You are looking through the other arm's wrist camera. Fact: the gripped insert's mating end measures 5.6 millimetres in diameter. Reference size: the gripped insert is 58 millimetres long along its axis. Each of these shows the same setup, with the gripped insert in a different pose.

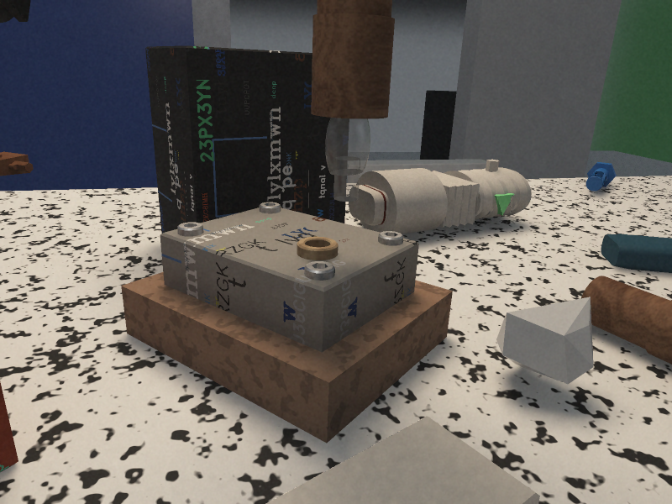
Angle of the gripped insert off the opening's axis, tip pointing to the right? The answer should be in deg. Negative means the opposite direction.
0.0

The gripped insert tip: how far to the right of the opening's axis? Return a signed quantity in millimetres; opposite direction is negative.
6.1

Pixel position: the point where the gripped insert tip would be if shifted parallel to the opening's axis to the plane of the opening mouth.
(343, 246)

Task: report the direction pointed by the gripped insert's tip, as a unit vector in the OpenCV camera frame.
[-0.04, 0.94, 0.35]

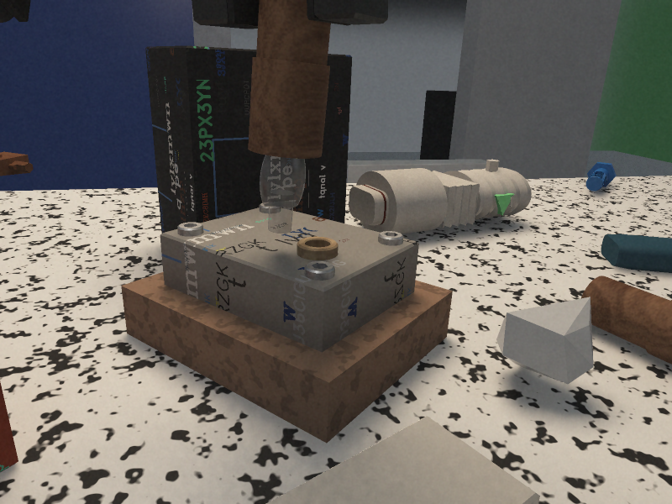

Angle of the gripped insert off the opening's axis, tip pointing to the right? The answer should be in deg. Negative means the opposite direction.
-4.0

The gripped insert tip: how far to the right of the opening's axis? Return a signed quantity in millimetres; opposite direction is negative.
-9.0

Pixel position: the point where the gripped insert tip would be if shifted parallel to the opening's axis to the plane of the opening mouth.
(279, 241)

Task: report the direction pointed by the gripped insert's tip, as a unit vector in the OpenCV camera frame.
[-0.11, 0.94, 0.33]

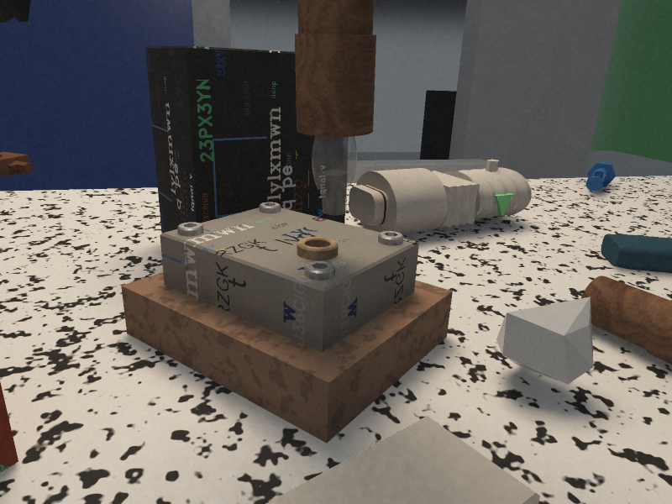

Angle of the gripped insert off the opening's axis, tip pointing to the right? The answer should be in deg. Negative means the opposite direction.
1.8

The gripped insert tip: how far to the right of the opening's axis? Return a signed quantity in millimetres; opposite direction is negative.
3.7

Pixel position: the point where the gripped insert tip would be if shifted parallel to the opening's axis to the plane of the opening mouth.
(333, 245)

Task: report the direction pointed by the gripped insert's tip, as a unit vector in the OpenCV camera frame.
[-0.01, 0.92, 0.39]

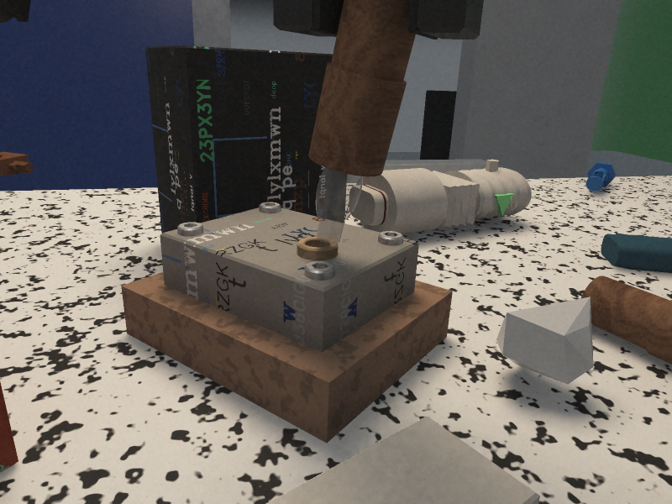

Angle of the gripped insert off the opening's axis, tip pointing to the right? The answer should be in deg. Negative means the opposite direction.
-10.3

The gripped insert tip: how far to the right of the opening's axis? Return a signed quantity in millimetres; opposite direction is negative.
2.4

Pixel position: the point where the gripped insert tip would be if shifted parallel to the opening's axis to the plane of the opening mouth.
(327, 247)

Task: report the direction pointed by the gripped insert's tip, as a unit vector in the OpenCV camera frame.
[-0.22, 0.88, 0.42]

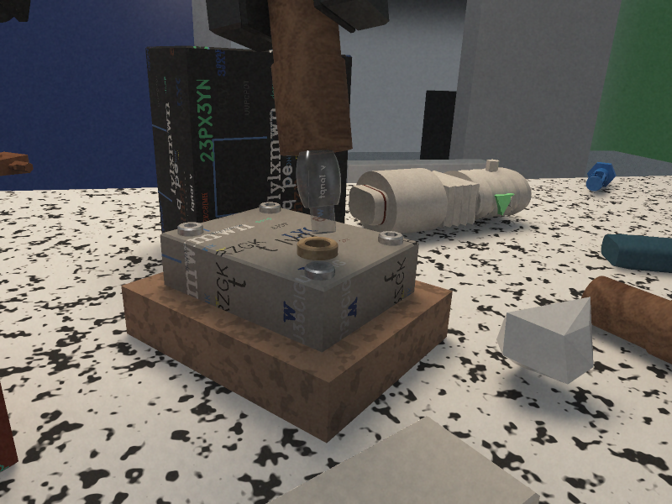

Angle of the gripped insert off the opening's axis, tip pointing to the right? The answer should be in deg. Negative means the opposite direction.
7.1

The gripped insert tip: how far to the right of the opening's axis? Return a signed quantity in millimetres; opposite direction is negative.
1.5

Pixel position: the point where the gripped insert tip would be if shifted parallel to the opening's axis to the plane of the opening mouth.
(323, 247)

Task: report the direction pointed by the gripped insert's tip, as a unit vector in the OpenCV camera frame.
[0.09, 0.99, 0.13]

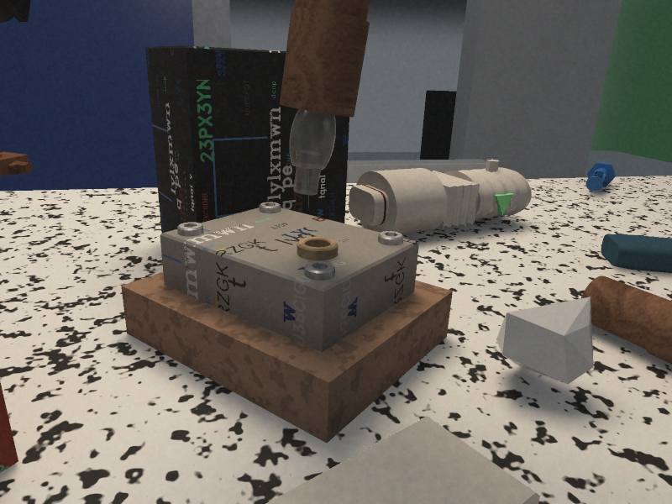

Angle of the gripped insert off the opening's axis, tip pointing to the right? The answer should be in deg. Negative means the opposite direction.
-7.2

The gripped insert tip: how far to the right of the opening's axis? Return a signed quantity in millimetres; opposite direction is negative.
-3.2

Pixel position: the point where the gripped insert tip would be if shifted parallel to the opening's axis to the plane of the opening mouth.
(304, 241)

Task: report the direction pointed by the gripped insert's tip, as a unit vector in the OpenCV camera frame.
[-0.16, 0.93, 0.32]

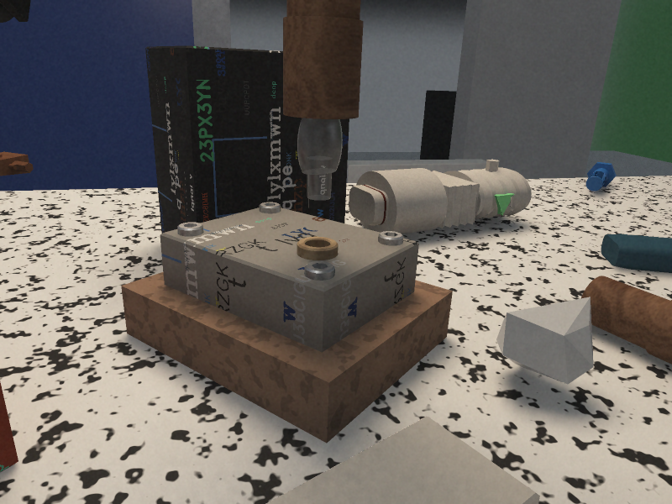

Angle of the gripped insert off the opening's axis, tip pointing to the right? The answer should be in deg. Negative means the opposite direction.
0.0

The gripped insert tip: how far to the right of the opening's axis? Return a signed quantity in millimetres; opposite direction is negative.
0.0

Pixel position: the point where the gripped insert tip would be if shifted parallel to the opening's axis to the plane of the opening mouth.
(317, 242)

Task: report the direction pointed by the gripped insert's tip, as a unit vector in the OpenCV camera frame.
[-0.04, 0.94, 0.35]

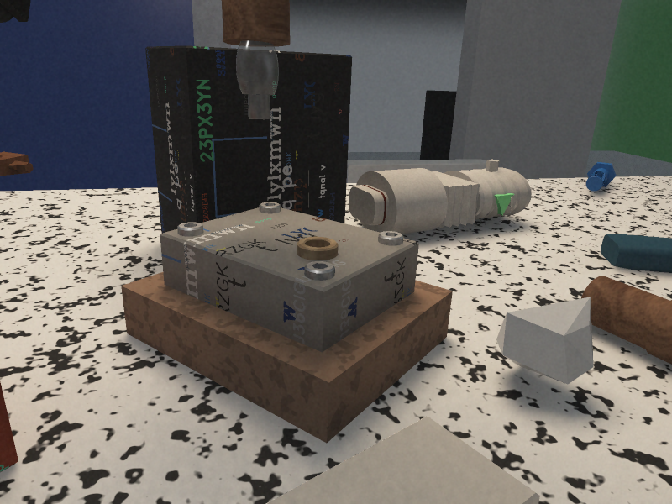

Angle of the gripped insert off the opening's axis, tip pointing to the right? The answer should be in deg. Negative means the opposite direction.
1.1

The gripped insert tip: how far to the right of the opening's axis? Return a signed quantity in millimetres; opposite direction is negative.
-14.5

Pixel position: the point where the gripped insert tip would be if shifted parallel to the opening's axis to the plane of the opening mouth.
(260, 215)

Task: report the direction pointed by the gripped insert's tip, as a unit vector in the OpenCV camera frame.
[-0.01, 0.96, 0.28]
